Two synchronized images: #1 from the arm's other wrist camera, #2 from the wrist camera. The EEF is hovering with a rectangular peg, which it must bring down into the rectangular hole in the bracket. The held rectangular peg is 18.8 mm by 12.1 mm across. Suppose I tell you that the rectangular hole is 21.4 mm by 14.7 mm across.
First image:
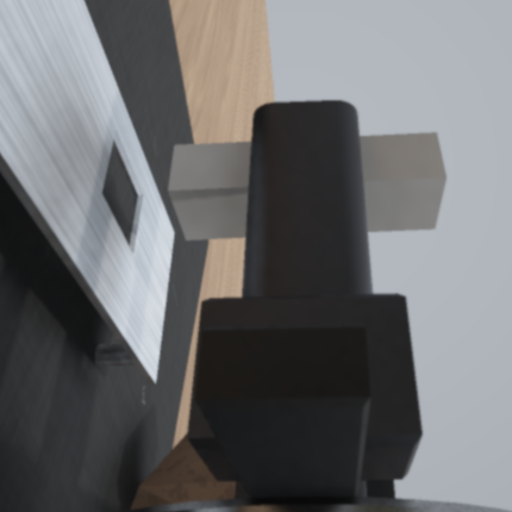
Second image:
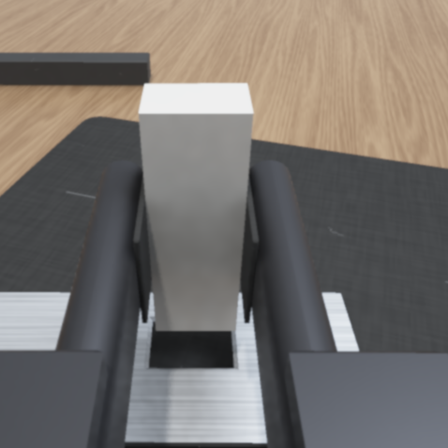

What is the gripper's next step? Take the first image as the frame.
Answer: Move the rectangular peg 0.9 mm closer to the camera. Then slide it straight in.
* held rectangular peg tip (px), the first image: (180, 193)
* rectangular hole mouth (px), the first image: (124, 193)
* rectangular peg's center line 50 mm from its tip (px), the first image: (409, 183)
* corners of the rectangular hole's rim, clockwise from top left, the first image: (116, 135), (141, 195), (132, 248), (104, 191)
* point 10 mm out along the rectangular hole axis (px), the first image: (170, 191)
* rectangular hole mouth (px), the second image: (191, 341)
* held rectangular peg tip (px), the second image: (195, 310)
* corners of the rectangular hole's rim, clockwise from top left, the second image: (152, 319), (231, 319), (234, 366), (148, 365)
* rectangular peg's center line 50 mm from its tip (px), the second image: (195, 126)
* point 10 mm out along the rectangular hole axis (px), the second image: (191, 316)
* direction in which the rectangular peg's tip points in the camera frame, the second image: [0.01, 0.79, 0.62]
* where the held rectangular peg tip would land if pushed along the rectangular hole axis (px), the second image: (195, 341)
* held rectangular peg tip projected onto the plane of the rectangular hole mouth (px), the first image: (126, 196)
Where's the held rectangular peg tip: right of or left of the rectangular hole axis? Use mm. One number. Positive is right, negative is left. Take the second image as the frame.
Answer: 1.1
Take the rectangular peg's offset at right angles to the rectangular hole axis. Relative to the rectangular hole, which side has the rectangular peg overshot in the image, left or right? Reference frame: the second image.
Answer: Right
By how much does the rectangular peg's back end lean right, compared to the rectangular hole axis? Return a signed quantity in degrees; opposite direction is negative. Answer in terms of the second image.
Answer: 0
